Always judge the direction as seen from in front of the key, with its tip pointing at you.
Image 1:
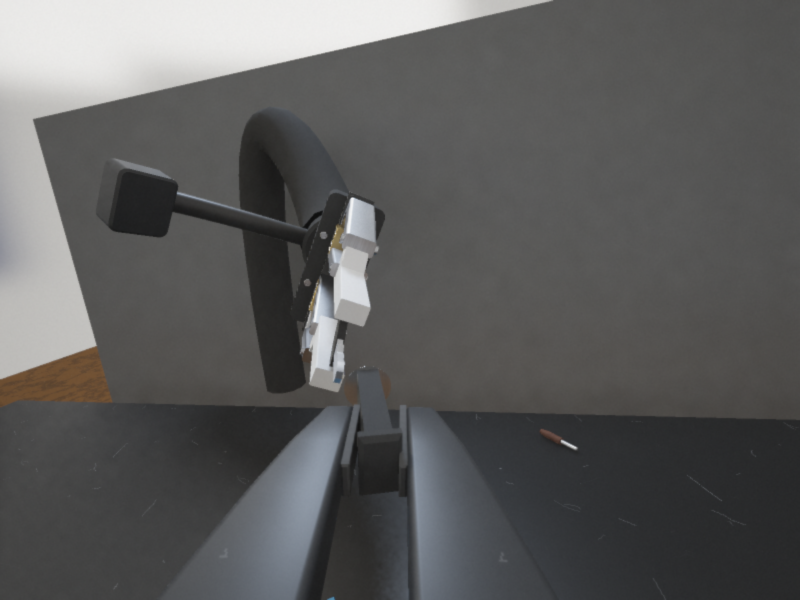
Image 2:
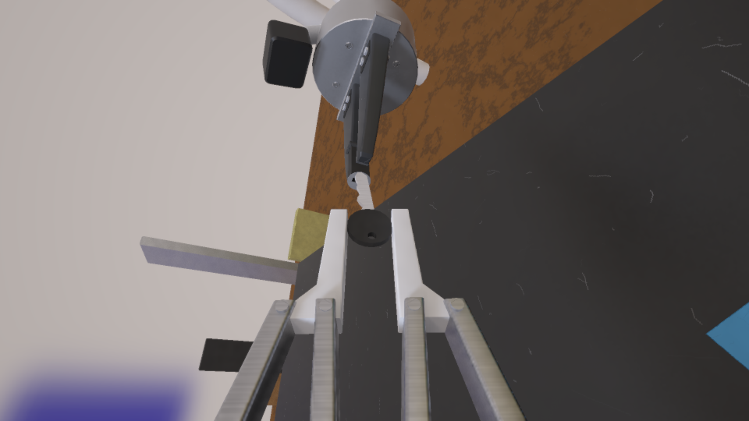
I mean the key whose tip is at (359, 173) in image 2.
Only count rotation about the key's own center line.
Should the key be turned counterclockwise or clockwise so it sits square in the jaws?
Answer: clockwise

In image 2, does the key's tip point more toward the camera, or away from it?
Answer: away

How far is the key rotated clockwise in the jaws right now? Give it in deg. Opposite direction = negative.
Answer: -7

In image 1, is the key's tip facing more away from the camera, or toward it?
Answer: toward
